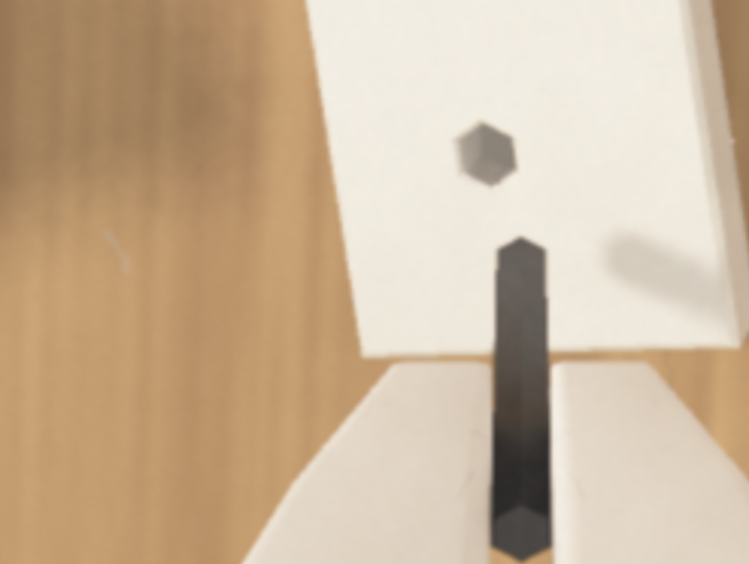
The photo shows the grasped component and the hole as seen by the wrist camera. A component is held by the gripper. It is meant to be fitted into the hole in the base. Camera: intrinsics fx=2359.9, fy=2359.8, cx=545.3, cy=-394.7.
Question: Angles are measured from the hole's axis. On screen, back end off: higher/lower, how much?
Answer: Lower, 7°
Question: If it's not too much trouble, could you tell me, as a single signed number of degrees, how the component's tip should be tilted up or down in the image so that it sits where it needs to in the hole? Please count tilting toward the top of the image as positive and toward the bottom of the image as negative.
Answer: -7°
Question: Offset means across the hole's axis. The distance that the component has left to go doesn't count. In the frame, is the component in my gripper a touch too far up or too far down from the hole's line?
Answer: down
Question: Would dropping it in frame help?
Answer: No
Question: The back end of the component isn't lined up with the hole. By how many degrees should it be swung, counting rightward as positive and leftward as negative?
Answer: -18°
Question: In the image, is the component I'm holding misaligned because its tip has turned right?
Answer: No
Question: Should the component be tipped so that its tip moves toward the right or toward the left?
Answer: Its tip should move toward the right.
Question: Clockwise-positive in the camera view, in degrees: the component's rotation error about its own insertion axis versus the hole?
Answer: 10°
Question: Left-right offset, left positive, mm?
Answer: -4.7 mm
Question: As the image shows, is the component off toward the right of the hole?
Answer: Yes
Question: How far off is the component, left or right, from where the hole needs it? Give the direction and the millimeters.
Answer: 4.7 mm right
